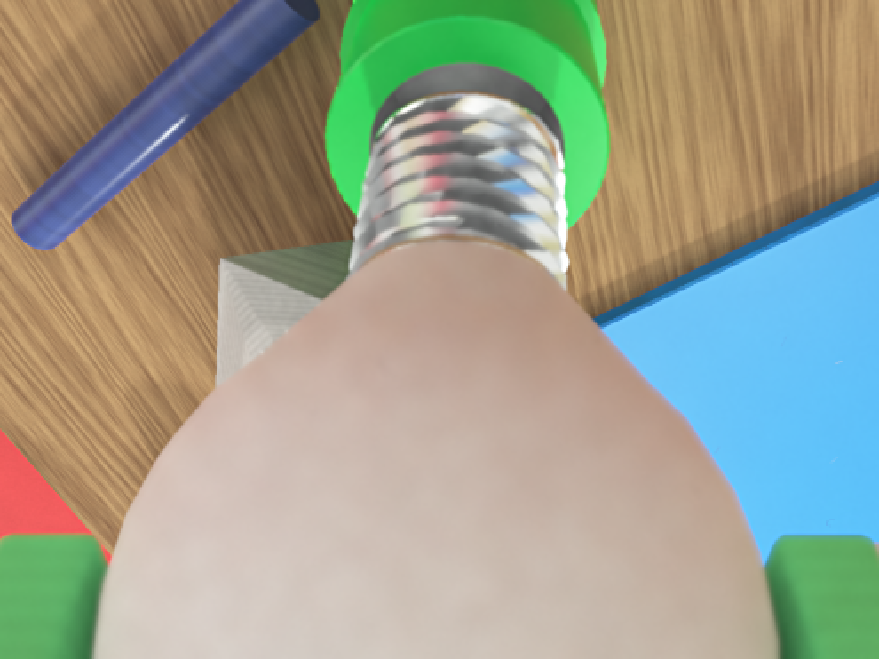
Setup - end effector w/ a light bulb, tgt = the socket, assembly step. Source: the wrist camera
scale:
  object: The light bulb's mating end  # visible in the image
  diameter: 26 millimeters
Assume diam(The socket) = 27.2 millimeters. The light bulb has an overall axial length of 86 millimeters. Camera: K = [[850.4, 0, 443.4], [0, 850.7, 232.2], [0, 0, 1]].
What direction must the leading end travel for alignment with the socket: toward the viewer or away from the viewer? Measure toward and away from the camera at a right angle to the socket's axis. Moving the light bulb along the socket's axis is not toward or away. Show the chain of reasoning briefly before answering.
Leading end at (465, 162), socket at (466, 153)
Gap along the axis ≈ 4.5 mm
Pushed straight in, it lands at (466, 145)
Its miss has a component of 8.3 px toward the viewer
Scale that way ≈ 6.24 px/mm
Offset = 8.3 / 6.24 = 1.3 mm
Answer: away

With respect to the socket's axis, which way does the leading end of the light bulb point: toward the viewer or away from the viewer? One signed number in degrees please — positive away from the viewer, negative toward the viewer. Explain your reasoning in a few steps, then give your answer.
Leading end at (465, 162)
50 mm back along its center line: (442, 523)
If it were straight, that would be at (444, 465)
The difference has a component of 66.1 px away from the viewer
At about 6.89 px/mm, that's 66.1 / 6.89 = 9.6 mm
Its rear end leans asin(9.6 / 50) = 11° that way, so its leading end points toward the viewer
Answer: -11

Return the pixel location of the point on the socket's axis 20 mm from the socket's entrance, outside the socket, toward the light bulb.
(460, 239)

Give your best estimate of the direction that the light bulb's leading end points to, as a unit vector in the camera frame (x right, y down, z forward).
[0.06, -0.73, 0.68]
